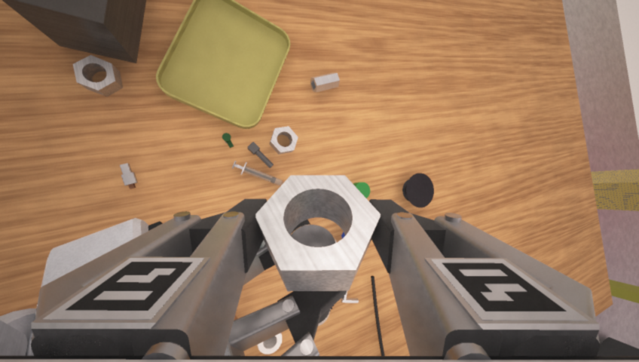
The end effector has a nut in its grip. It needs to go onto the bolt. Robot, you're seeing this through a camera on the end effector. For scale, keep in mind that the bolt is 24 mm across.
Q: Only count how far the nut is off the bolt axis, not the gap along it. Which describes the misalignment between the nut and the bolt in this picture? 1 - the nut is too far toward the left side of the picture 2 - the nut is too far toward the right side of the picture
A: 2

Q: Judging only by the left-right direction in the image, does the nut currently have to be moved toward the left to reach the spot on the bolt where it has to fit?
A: Yes

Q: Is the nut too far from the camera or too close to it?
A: Too close to the camera, by 0.9 mm.
